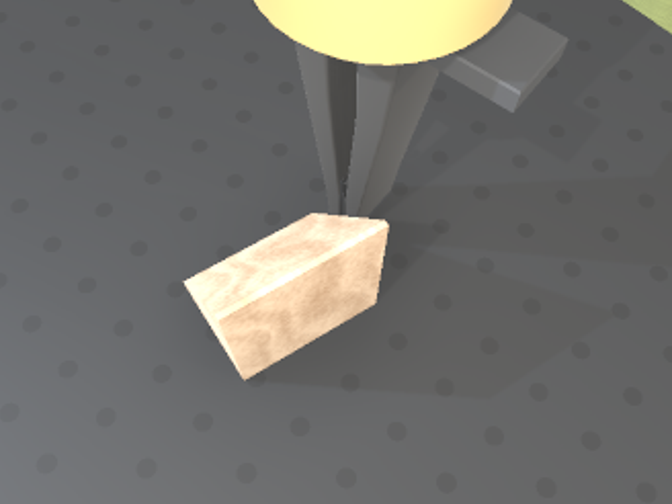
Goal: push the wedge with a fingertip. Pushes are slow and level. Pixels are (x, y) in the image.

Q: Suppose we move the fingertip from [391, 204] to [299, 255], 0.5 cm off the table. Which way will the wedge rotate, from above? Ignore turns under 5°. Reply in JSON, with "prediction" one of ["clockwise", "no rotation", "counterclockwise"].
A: {"prediction": "counterclockwise"}
